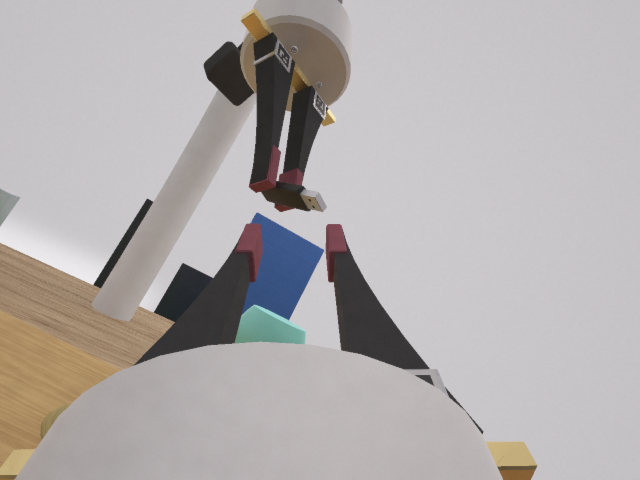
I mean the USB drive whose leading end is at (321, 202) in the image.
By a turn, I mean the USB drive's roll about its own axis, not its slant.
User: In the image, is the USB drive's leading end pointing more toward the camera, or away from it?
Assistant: toward
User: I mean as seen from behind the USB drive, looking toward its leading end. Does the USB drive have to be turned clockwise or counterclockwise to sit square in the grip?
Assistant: clockwise
